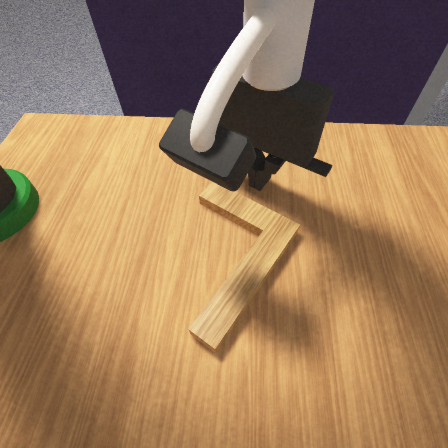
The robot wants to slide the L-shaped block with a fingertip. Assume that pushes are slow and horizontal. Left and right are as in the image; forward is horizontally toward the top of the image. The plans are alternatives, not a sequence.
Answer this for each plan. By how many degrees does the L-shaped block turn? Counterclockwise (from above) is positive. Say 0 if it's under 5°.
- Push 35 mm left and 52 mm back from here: 15
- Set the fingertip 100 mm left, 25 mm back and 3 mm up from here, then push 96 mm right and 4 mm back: -35
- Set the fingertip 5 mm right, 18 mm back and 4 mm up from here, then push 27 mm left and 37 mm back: 8
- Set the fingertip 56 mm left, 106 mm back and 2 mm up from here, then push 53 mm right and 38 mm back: 34
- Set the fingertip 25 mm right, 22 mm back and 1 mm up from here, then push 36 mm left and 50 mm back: 0
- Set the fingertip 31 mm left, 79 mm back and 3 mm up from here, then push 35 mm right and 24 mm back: 0
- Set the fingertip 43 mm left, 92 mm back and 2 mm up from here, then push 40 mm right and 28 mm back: 14
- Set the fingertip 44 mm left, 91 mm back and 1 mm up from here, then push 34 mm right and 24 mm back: 12
